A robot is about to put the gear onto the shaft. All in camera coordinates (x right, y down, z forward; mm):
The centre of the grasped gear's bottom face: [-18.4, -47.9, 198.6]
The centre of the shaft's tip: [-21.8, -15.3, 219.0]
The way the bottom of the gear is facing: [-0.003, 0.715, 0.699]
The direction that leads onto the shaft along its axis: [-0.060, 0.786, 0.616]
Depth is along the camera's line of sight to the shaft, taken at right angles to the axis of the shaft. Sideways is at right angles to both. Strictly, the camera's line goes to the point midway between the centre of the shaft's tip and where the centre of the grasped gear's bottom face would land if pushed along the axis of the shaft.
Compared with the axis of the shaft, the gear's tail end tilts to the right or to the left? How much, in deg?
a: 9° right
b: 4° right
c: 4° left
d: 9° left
c
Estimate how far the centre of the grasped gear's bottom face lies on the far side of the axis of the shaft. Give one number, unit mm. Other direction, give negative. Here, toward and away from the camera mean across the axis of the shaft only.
4
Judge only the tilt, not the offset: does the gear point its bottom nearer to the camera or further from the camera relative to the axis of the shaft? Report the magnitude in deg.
further, 6°
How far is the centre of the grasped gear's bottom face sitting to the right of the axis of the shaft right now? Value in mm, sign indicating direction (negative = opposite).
1
